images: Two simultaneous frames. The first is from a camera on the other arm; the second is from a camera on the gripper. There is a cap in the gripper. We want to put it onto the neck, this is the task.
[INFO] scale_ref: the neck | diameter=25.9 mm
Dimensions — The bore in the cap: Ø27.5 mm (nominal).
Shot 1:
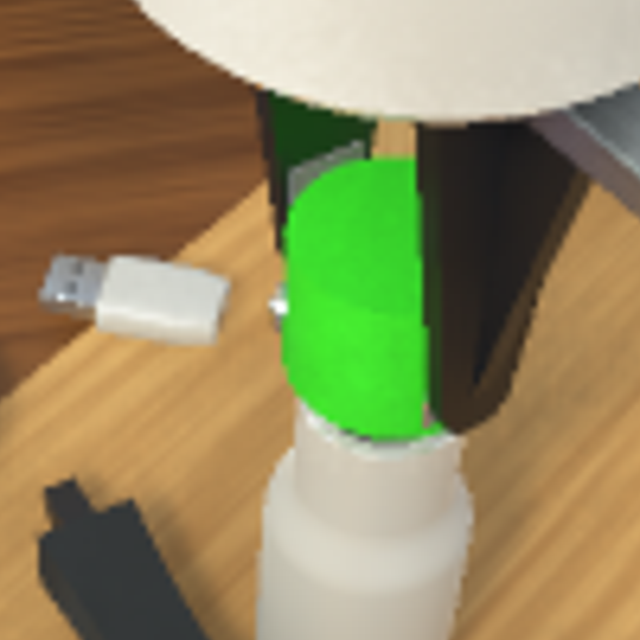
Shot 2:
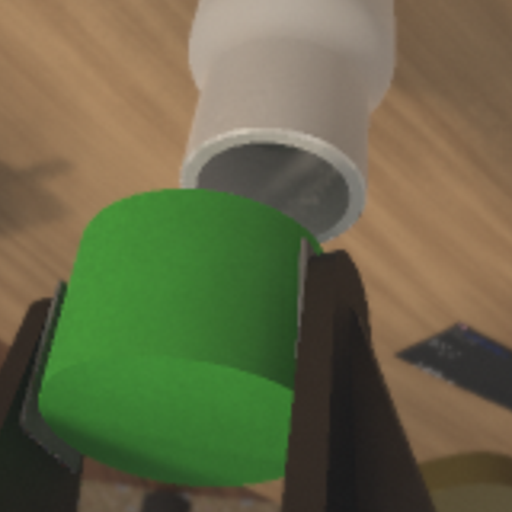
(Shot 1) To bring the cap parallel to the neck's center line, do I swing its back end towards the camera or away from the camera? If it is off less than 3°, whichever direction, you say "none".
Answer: none
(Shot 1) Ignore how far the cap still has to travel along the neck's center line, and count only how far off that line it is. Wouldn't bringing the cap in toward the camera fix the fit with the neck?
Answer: No
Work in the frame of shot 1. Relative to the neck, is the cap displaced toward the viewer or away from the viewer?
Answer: Toward the viewer
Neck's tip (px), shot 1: (385, 390)
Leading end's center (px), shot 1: (392, 357)
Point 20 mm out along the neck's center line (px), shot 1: (397, 299)
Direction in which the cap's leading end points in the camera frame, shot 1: [-0.02, 0.68, 0.74]
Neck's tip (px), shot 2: (272, 195)
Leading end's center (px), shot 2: (203, 268)
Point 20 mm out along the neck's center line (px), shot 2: (256, 310)
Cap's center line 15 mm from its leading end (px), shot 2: (190, 365)
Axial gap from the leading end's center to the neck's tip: 15.7 mm
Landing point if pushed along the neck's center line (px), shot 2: (221, 181)
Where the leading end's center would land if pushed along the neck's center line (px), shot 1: (382, 427)
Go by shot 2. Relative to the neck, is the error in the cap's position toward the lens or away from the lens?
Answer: Toward the lens
